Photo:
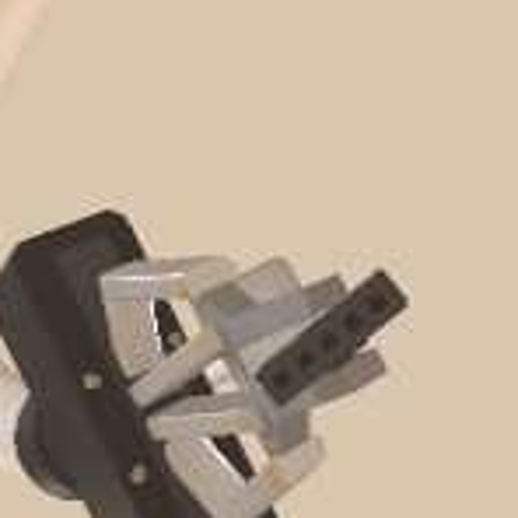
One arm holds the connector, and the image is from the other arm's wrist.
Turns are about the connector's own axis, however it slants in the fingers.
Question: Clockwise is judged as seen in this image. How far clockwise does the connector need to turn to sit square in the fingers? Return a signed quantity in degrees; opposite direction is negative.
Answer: 13

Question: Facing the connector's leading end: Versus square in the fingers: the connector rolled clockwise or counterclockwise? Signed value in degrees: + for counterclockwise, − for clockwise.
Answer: 13
